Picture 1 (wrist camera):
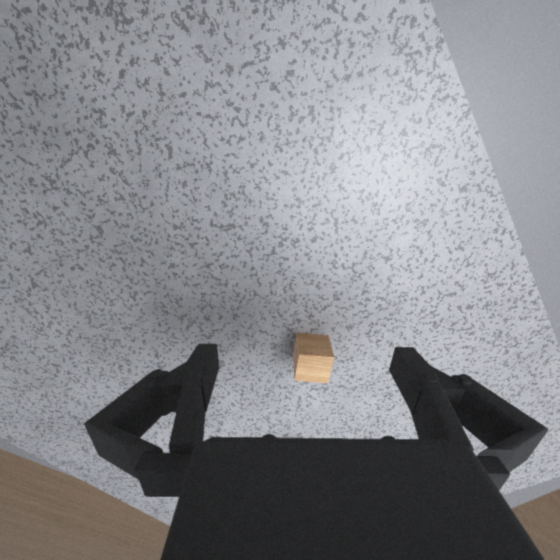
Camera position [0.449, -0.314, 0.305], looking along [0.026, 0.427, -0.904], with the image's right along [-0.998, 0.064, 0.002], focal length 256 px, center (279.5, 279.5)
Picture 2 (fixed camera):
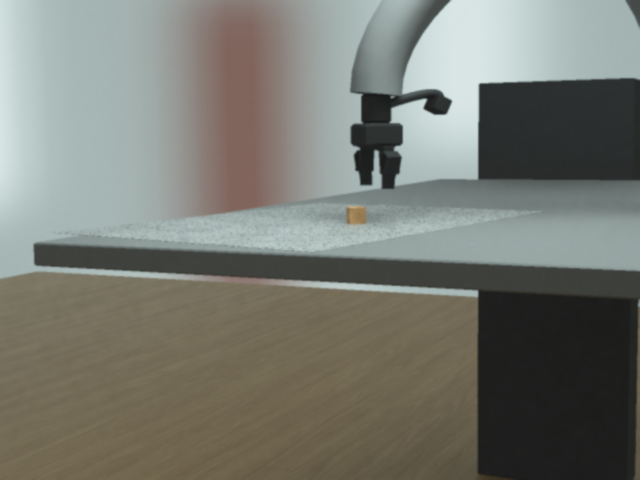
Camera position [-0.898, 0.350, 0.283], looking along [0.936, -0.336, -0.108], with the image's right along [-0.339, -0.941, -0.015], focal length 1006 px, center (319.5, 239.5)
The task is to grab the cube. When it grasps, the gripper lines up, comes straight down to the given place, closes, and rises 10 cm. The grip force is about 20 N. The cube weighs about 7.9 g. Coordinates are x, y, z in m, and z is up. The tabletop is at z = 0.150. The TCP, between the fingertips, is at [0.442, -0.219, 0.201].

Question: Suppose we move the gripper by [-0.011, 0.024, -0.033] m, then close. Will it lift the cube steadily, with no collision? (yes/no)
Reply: yes
